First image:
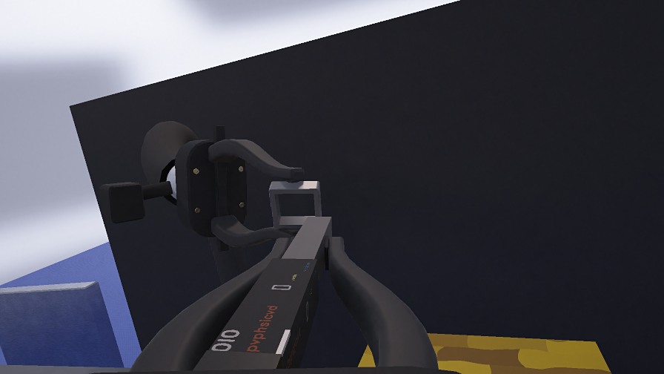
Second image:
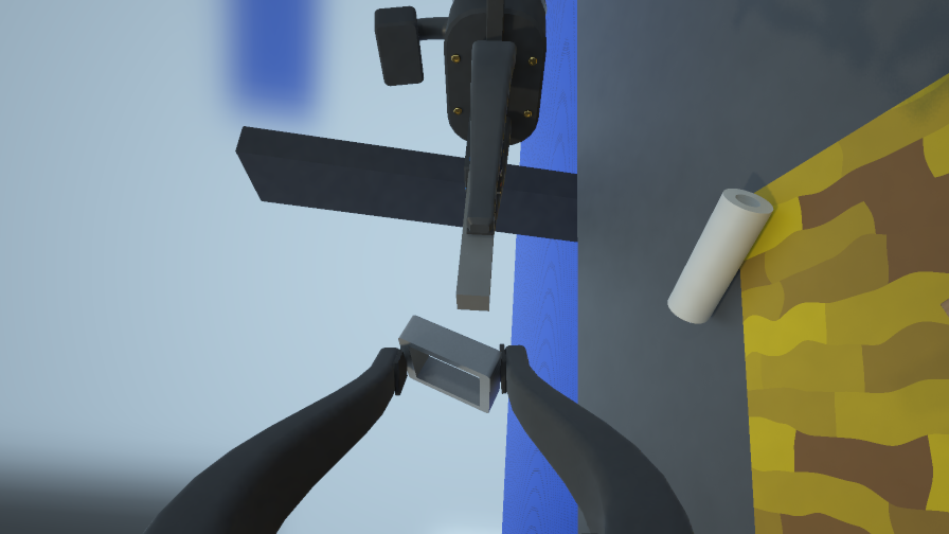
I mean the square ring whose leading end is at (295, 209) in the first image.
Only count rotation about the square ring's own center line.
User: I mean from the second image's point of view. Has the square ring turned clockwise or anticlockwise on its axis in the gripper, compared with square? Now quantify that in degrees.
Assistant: clockwise, 1 degree

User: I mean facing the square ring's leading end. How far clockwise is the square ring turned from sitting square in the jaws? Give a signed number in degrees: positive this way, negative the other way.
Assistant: -1

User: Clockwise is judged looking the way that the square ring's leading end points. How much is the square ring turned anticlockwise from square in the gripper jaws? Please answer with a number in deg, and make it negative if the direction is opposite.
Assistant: -1
